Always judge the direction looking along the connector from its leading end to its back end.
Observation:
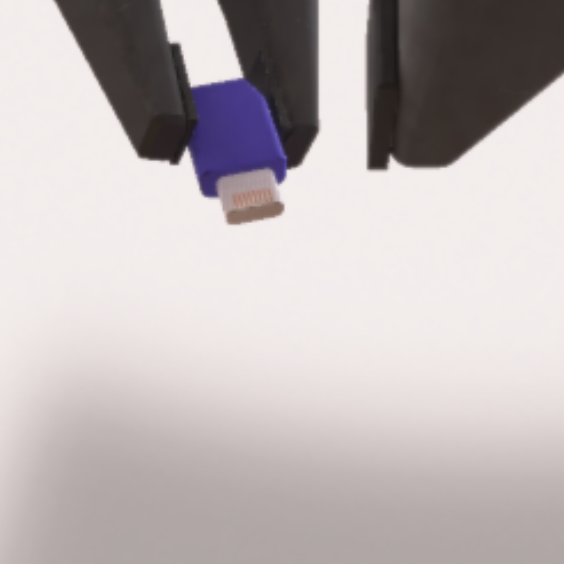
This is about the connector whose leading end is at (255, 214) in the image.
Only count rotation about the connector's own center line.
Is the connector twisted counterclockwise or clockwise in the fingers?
Counterclockwise
